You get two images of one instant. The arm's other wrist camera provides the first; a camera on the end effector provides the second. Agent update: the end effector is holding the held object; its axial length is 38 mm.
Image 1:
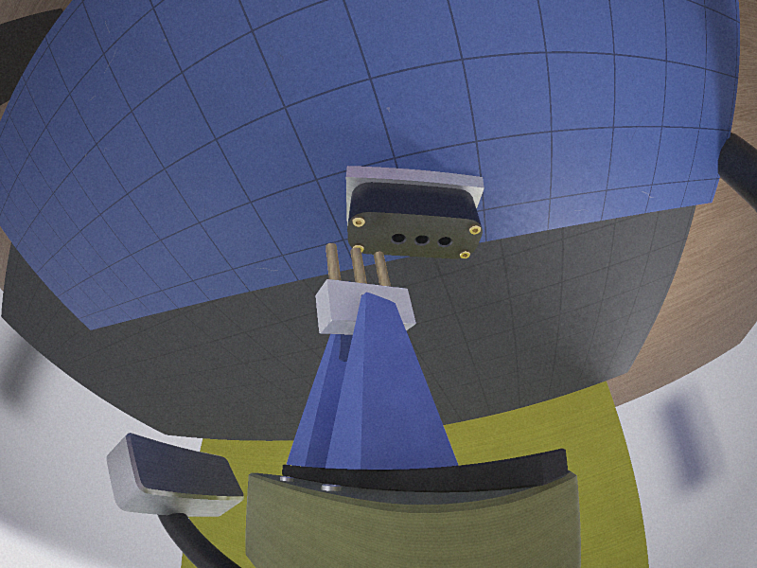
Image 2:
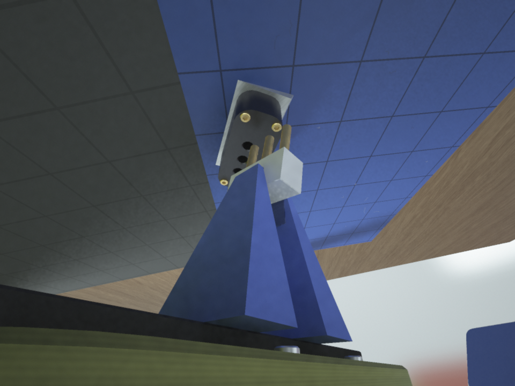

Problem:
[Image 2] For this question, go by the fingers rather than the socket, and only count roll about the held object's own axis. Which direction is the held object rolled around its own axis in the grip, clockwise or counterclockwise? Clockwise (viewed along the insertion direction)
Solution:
counterclockwise
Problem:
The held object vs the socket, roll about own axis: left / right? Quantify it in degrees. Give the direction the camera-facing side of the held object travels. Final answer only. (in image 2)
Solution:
right, 26°
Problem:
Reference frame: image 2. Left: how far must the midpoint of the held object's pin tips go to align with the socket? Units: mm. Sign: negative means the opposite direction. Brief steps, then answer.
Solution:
Leading end at x=269, y=138, socket at x=242, y=160
Gap along the axis ≈ 14.8 mm
Pushed straight in, it lands at x=269, y=123
Its miss has a component of 25.4 px right
Scale that way ≈ 1.59 px/mm
Offset = 25.4 / 1.59 = 16.0 mm
Final answer: 16.0
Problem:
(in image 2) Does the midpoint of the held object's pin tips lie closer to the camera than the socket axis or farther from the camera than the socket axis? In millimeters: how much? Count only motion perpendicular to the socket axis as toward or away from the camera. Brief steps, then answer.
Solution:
Image 2: leading end at x=269, y=138, socket at x=242, y=160
Image 1: leading end at x=355, y=250, socket at x=422, y=240
Let g be the gap along the axis, d the offset away from image 2's camera, and s the offset to the right in image 2
s ≈ 16.0 mm
In image 2 it looks -12.8 mm out along the axis: 0.66 g + 0.75 d - 0.06 s = -12.8
In image 1 it looks -30.0 mm across the axis (right is positive): 1.0 d - 0.06 s = -30.0
Solving: g = 15.1 mm, d = -29.0 mm
Final answer: closer, 29.0 mm
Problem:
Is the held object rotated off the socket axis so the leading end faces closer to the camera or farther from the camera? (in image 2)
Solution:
closer
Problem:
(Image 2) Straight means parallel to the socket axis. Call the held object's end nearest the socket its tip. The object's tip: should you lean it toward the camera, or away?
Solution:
away
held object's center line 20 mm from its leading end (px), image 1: x=362, y=289
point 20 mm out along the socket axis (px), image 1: x=425, y=272
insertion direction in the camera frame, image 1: [0.02, -0.82, 0.57]
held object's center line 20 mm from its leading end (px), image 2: x=264, y=167
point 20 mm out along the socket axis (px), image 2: x=240, y=181
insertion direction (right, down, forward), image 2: [-0.01, -0.77, 0.64]
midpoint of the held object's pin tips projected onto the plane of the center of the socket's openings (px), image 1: x=357, y=227
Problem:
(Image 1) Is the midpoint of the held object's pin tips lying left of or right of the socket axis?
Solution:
left
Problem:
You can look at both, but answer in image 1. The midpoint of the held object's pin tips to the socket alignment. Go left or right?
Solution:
right
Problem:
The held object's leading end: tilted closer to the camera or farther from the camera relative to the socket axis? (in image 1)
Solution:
closer
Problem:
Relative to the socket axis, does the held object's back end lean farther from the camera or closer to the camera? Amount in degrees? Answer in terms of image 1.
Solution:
farther, 6°
